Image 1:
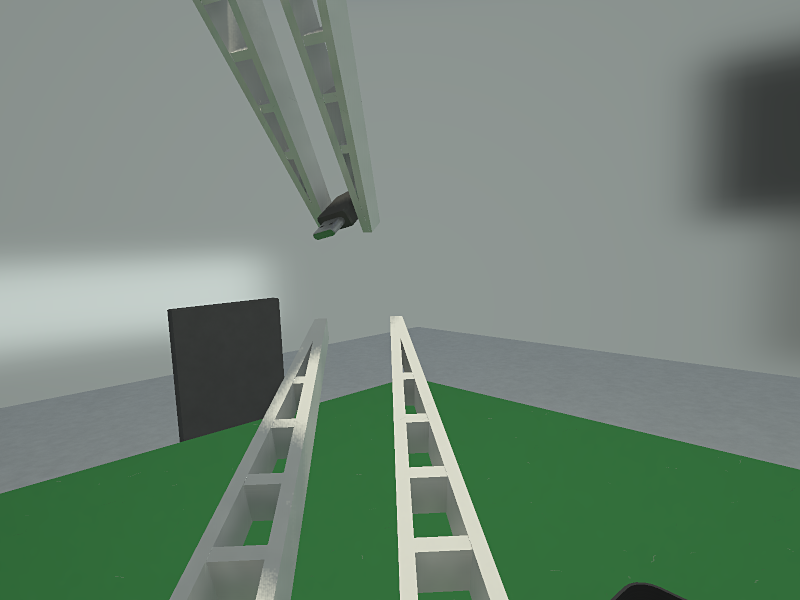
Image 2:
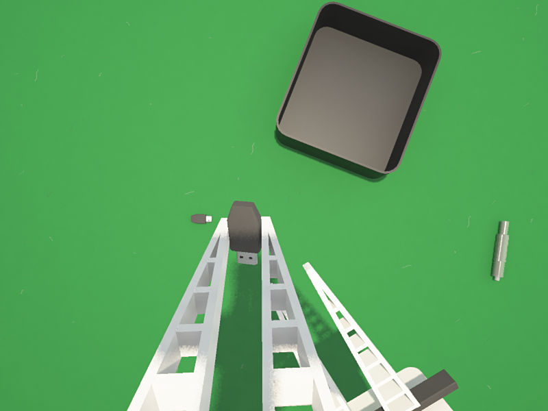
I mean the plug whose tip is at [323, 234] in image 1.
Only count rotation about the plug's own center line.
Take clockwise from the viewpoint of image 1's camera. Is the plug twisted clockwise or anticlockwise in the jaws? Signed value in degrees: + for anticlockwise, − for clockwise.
13

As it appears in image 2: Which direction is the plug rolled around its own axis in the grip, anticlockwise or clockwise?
clockwise

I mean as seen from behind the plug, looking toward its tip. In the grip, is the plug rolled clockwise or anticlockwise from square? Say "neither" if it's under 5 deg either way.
clockwise
